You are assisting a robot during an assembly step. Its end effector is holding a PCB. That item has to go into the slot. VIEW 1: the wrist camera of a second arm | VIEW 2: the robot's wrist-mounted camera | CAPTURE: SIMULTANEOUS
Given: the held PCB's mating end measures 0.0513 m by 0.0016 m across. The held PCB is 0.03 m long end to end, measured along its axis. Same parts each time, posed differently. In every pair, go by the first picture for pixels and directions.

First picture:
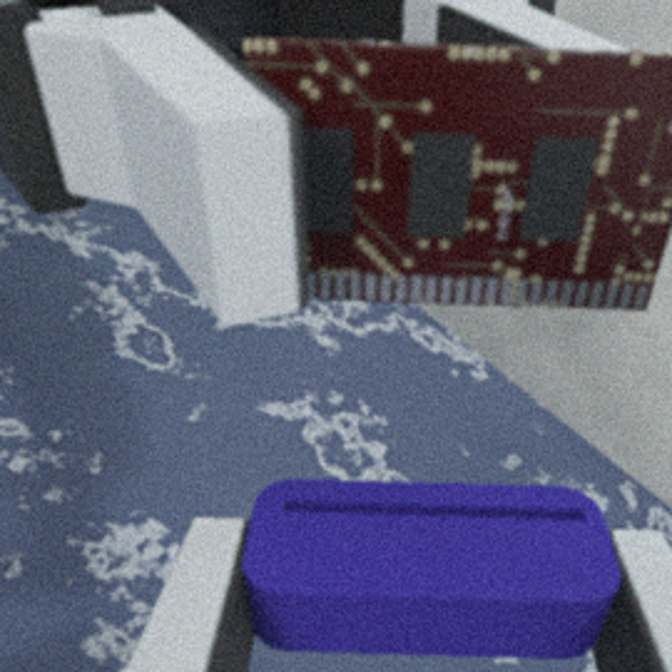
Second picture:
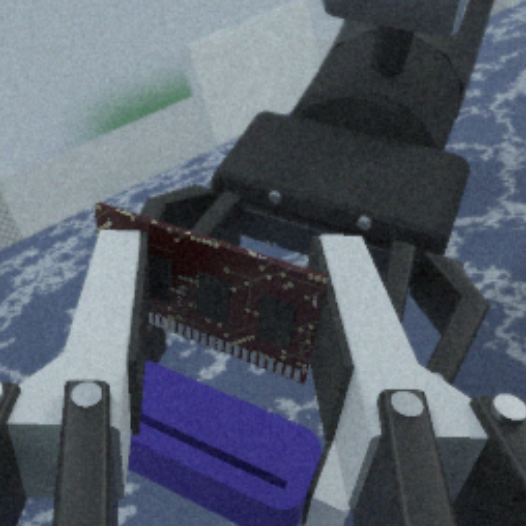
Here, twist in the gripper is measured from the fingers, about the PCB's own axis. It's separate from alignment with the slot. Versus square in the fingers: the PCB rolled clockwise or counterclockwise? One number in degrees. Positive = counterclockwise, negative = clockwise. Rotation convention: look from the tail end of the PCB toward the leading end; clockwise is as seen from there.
-27

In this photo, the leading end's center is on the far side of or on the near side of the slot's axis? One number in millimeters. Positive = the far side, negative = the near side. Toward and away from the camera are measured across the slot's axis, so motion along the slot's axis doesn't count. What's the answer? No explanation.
0.0

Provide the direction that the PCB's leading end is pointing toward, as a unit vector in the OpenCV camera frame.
[-0.03, 0.70, 0.71]

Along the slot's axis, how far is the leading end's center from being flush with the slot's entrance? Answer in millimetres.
40.0 mm

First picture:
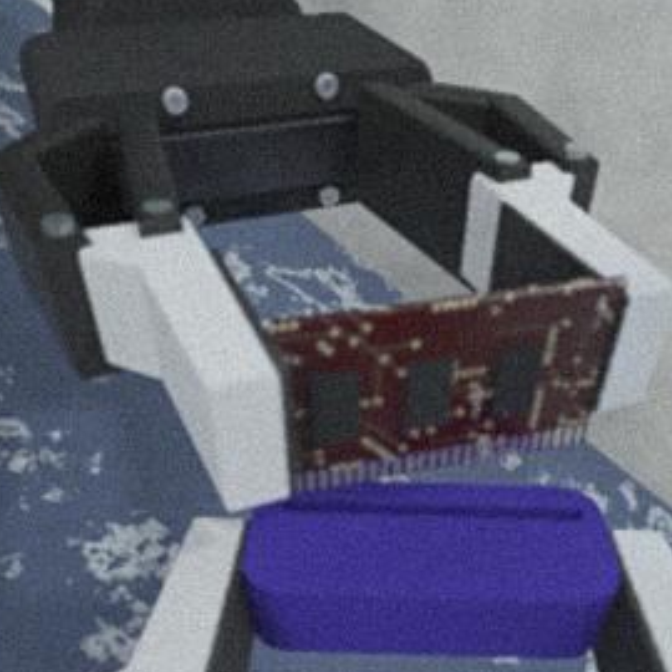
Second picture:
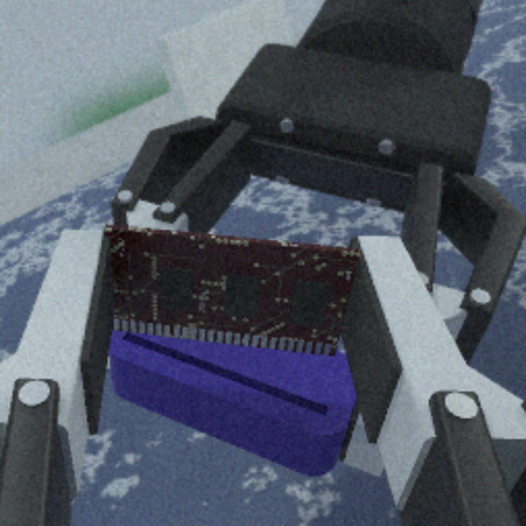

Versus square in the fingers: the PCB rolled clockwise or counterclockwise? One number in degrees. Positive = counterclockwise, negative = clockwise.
-7

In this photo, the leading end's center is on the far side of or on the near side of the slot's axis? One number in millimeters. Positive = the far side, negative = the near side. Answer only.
0.1

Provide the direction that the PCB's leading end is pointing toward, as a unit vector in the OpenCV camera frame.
[-0.03, 0.70, 0.71]

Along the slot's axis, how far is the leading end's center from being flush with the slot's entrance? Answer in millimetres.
10.5 mm

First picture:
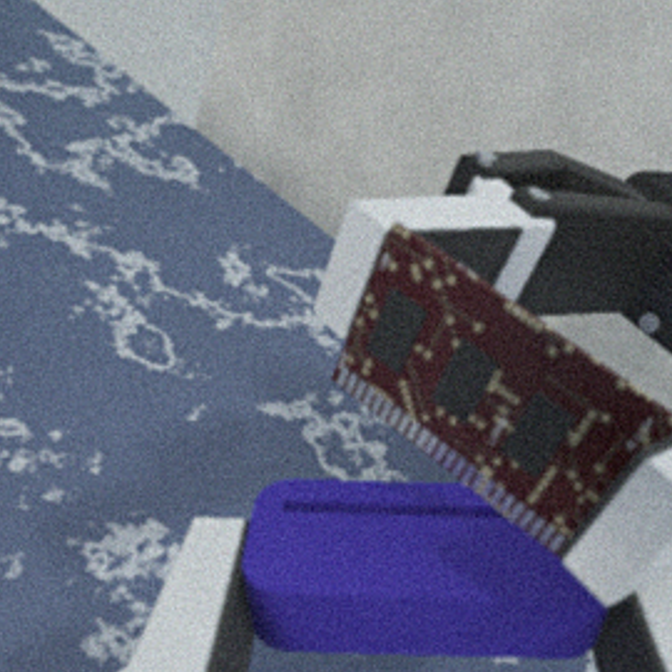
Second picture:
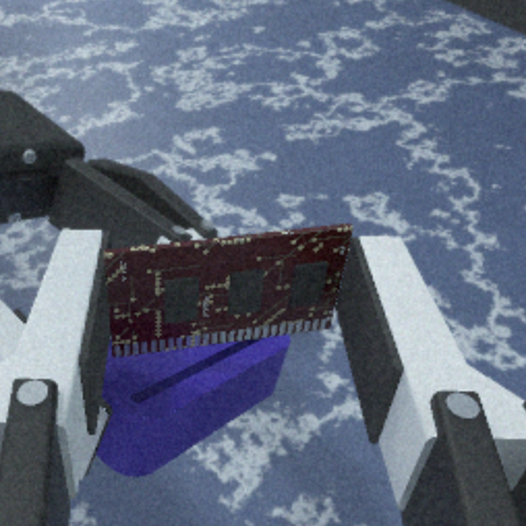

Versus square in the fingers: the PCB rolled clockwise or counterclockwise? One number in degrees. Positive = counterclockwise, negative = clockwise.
12

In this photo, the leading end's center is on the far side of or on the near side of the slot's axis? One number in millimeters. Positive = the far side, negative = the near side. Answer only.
2.9

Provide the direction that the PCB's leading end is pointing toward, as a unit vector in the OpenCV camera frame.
[-0.35, 0.67, 0.65]

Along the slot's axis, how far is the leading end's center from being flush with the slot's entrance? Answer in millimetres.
7.9 mm

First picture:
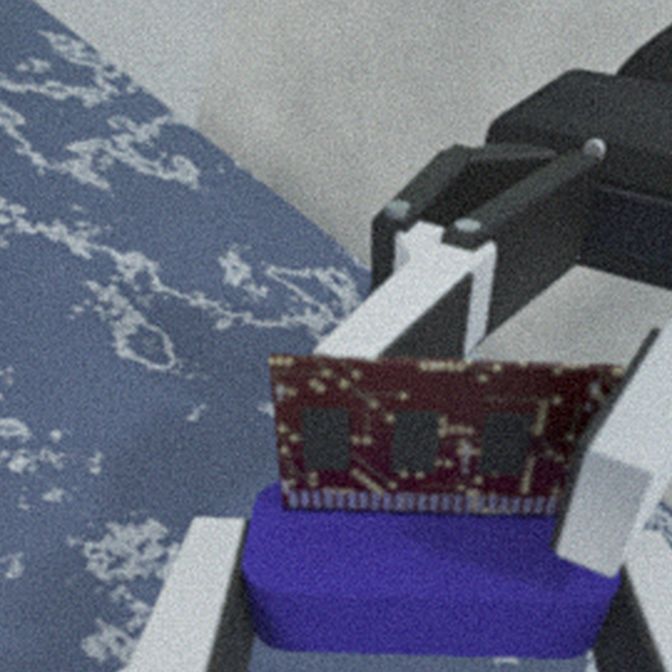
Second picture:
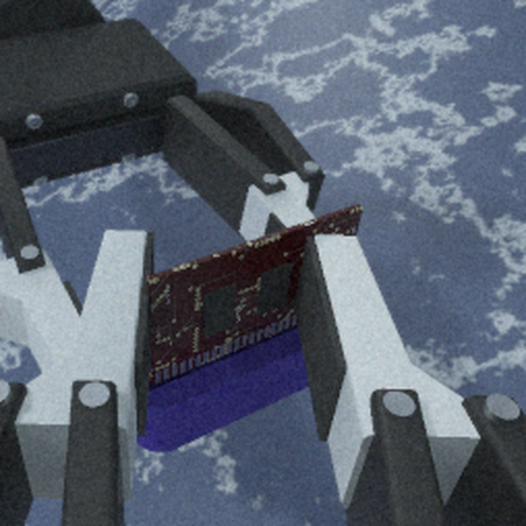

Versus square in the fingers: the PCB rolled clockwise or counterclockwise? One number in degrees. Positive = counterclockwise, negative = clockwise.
30

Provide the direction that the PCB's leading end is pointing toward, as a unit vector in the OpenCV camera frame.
[-0.03, 0.70, 0.71]

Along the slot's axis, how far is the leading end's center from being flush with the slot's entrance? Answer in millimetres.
0.4 mm
